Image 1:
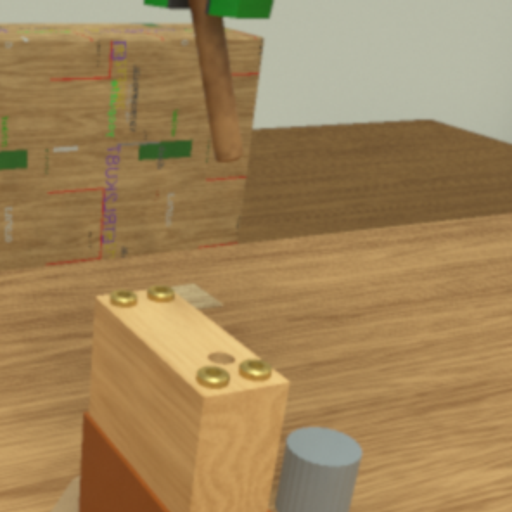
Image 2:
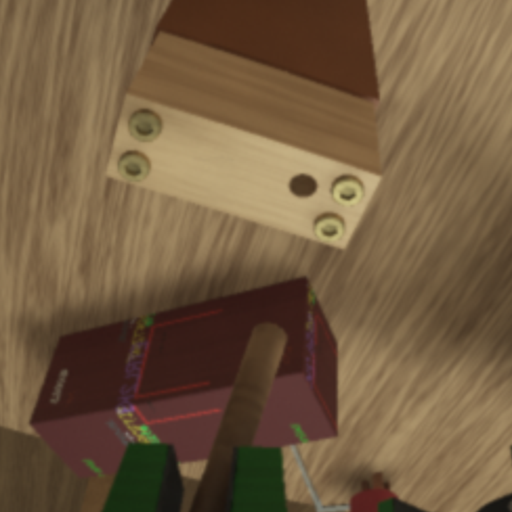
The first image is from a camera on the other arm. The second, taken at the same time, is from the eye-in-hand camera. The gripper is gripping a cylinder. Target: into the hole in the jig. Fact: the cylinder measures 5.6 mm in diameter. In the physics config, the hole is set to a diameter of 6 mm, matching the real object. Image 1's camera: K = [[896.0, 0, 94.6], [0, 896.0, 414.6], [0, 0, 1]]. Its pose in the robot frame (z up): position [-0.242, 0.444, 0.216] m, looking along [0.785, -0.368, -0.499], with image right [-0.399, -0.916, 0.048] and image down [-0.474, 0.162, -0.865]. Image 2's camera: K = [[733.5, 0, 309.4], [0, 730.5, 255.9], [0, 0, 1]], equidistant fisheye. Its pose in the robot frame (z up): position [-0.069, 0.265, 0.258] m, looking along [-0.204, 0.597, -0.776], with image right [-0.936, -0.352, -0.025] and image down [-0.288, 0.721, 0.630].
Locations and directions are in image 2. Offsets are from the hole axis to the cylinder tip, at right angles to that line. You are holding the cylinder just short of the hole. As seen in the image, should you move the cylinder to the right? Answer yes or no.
Yes

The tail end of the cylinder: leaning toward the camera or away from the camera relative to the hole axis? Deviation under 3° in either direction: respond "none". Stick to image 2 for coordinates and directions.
away

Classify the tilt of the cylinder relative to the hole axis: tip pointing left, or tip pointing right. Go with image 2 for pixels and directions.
right

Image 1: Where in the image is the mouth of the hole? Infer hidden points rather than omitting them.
(221, 358)

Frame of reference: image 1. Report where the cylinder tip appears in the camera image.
(229, 159)

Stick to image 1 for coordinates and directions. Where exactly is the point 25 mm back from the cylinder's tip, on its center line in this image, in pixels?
(208, 24)

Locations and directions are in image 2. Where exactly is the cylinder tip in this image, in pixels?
(271, 331)

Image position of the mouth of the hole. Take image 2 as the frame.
(303, 185)

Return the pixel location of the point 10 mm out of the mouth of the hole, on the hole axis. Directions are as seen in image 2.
(301, 213)

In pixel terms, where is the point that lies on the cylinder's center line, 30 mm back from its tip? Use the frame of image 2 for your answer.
(215, 495)

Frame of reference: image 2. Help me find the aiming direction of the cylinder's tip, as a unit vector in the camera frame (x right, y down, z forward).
[0.24, -0.73, 0.64]

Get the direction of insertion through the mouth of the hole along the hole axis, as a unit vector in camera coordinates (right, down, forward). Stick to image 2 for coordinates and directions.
[0.02, -0.63, 0.78]

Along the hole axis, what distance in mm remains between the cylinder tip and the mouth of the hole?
42.1 mm

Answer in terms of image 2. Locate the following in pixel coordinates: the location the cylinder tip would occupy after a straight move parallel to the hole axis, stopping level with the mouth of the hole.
(284, 188)

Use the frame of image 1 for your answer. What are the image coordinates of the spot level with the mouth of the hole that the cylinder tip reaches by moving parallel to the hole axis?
(206, 352)
